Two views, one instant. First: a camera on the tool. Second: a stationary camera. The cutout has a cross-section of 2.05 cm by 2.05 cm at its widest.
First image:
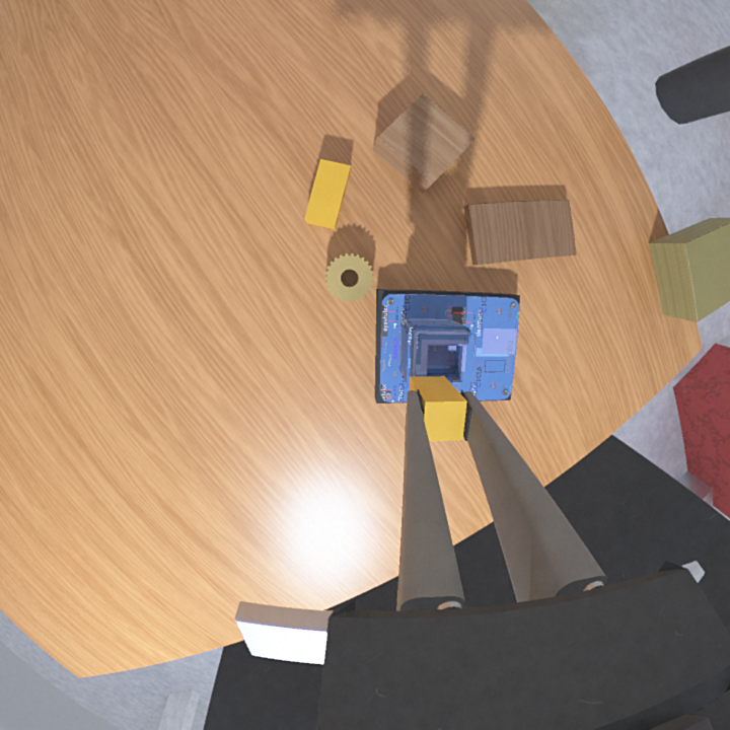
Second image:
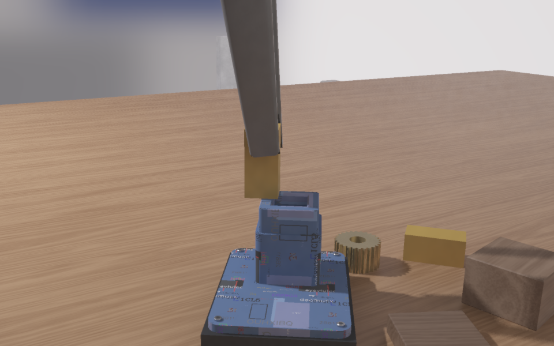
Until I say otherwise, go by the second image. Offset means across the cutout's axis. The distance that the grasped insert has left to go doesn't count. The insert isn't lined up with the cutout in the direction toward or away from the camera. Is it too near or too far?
Too far

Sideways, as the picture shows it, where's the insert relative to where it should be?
Too far left

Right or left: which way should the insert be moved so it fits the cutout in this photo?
right
